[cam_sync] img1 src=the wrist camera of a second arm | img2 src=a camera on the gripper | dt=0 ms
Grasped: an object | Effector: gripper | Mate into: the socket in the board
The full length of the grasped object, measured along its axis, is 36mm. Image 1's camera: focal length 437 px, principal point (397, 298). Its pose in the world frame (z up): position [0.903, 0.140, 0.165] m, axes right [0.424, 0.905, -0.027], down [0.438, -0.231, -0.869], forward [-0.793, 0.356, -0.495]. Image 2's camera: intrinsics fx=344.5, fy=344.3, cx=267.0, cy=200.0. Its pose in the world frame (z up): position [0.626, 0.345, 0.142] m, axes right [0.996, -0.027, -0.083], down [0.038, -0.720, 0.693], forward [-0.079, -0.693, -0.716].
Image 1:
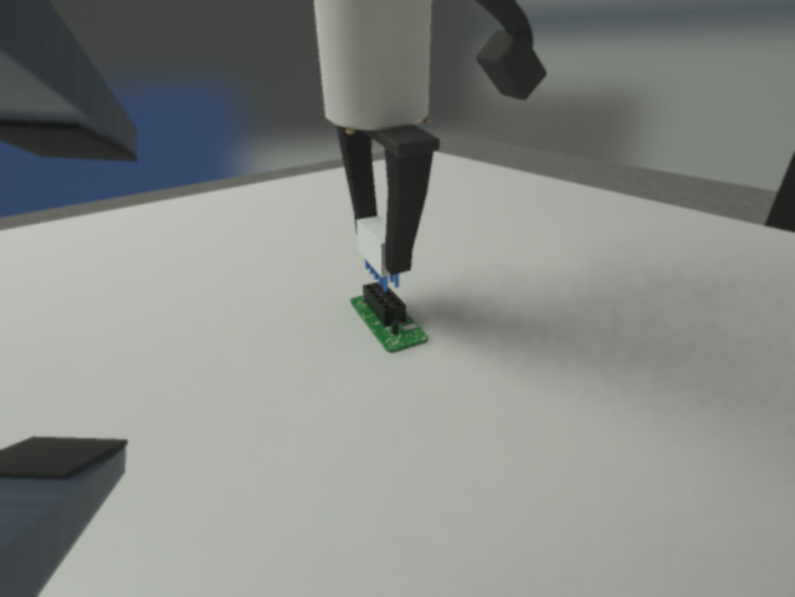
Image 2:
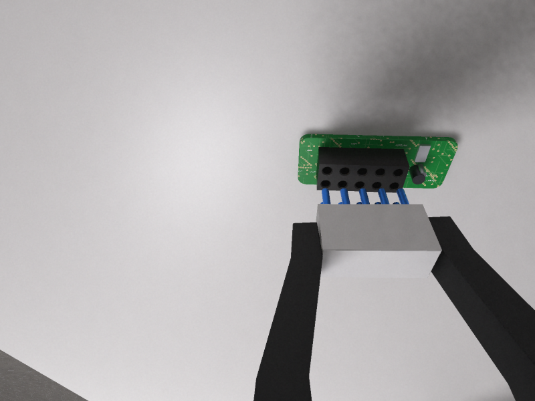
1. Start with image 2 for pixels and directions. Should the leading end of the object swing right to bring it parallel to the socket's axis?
yes

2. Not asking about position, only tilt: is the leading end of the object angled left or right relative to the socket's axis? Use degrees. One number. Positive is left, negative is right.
3
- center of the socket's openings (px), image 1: (383, 294)
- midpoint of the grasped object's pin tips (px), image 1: (381, 277)
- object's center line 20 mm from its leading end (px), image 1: (380, 250)
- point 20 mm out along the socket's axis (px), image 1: (382, 268)
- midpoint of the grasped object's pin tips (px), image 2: (361, 197)
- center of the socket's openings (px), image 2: (361, 178)
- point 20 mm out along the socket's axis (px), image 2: (366, 209)
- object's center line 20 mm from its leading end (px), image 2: (369, 232)
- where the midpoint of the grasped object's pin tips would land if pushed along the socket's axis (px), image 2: (358, 178)
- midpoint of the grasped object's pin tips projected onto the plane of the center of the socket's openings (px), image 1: (382, 293)

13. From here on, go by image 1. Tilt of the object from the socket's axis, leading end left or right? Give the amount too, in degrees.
1 degree left

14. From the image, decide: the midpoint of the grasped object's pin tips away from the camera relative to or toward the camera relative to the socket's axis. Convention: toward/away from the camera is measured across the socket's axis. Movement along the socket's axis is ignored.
away

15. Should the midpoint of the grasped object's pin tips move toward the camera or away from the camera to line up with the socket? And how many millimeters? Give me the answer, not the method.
1.3 mm toward
